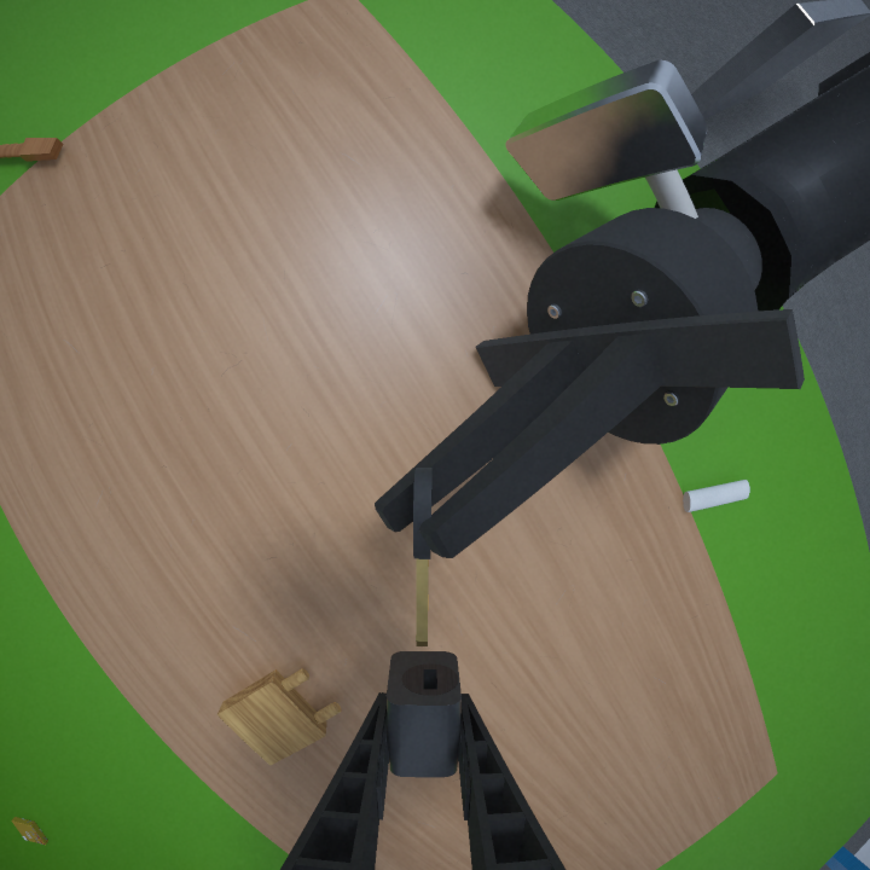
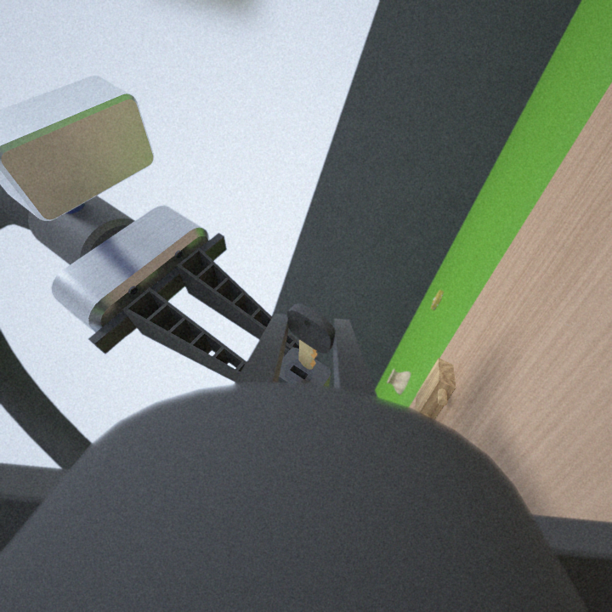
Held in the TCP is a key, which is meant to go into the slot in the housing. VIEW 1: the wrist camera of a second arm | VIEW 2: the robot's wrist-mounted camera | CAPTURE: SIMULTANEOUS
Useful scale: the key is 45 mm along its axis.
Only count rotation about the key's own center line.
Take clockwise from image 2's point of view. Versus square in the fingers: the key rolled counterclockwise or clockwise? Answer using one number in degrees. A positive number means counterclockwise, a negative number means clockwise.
-31.4
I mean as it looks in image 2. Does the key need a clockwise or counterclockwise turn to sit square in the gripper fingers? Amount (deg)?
31.4° counterclockwise
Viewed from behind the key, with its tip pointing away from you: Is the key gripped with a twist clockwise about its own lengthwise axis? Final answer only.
Yes
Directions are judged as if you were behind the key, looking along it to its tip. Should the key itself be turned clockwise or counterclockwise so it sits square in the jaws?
Counterclockwise
